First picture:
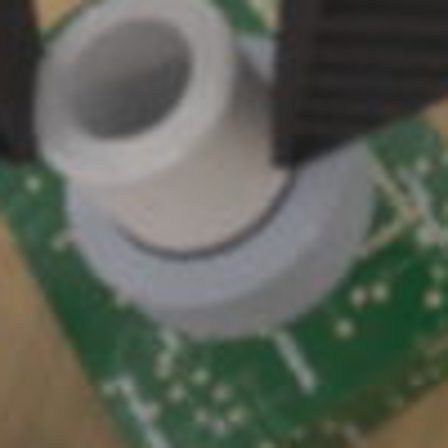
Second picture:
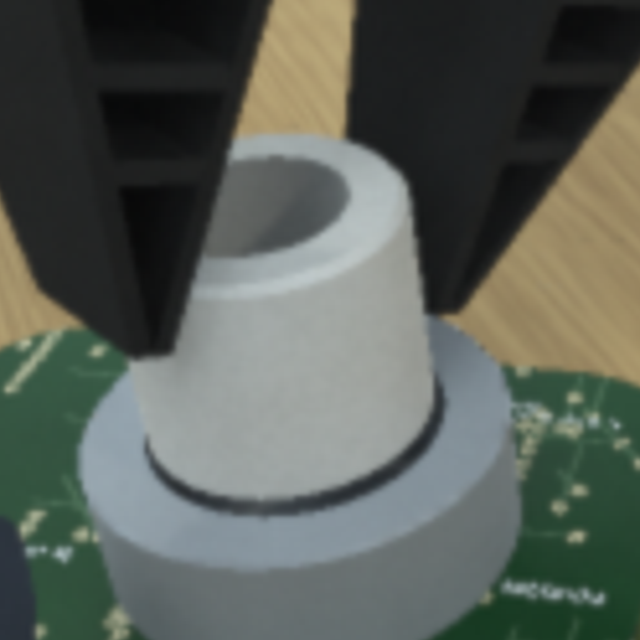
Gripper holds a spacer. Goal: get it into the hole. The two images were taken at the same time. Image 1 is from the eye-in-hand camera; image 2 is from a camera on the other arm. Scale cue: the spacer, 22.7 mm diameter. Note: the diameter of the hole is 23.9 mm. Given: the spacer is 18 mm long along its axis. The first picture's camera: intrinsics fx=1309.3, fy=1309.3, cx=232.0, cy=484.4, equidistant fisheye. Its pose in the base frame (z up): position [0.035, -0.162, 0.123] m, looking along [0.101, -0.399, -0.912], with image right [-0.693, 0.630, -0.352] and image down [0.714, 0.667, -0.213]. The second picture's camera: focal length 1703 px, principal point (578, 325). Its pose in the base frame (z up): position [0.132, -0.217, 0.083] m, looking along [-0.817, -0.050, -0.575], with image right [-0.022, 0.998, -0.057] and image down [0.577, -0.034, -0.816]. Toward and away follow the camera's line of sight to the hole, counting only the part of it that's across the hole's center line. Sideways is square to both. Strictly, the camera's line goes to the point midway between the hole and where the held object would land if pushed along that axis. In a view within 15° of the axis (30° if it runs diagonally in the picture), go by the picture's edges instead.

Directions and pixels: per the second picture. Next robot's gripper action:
It's lined up and straight, so slide it straight in.
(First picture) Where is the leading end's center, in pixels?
(196, 156)
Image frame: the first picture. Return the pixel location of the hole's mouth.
(200, 163)
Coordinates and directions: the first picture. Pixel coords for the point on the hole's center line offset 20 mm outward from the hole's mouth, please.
(126, 78)
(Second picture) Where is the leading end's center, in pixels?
(291, 404)
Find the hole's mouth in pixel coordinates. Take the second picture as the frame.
(296, 417)
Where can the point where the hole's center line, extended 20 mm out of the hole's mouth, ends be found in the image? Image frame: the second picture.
(254, 201)
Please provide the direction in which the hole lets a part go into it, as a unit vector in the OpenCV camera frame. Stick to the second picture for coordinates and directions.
[0.06, 0.82, 0.57]
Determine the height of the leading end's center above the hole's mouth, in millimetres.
1 mm
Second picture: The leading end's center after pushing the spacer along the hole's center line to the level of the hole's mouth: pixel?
(293, 416)
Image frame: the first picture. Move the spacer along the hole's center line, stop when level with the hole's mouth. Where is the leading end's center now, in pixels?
(200, 161)
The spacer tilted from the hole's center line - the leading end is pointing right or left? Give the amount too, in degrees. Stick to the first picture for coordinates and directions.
0.0 degrees
